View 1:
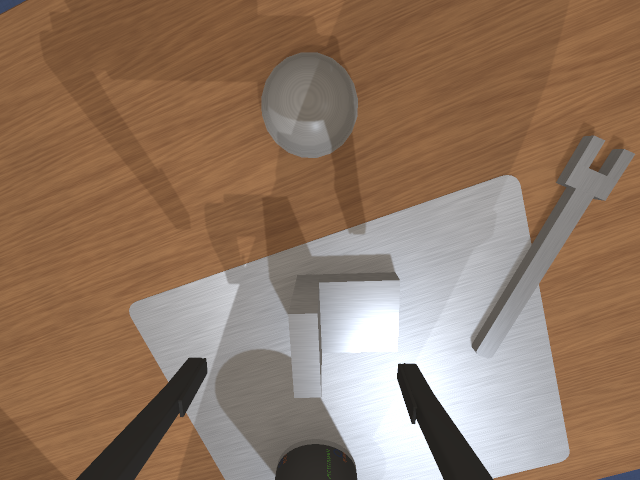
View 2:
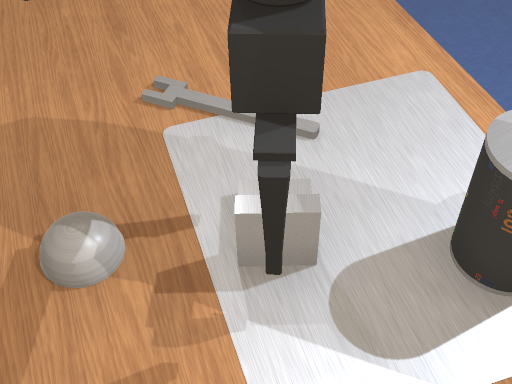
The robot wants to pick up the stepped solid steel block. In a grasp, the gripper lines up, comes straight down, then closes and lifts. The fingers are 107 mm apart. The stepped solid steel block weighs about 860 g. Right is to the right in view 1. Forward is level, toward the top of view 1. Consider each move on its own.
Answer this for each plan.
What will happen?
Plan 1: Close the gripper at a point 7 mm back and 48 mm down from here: It's held firmly, and lifts cleanly.
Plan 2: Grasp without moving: The fingers miss it, and close on air.
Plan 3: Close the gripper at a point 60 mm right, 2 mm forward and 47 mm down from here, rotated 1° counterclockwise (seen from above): A finger hits the stepped solid steel block on the way in.
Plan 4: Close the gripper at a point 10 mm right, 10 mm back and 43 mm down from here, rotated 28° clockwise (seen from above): It swings in the fingers, since they grip too far from its center of mass.
